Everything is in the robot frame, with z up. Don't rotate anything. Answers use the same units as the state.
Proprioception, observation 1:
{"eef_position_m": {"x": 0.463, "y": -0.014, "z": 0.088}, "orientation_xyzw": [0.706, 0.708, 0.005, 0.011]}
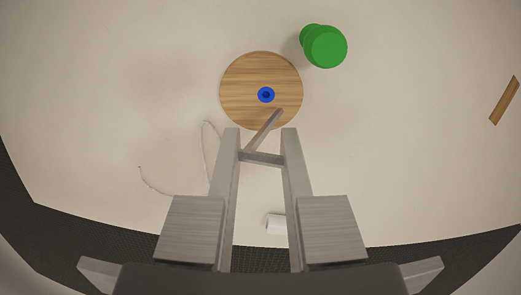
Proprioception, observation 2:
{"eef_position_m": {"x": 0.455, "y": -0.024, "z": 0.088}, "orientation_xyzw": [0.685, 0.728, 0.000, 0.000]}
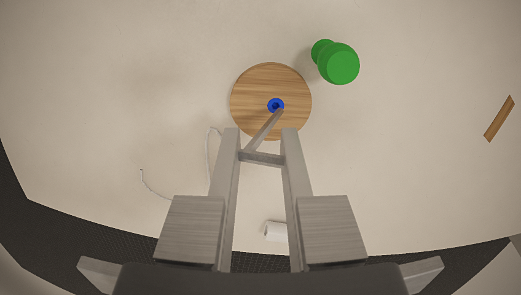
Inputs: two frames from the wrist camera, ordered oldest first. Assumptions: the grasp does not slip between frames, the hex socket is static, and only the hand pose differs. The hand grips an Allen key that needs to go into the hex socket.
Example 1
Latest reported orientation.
[0.685, 0.728, 0.000, 0.000]
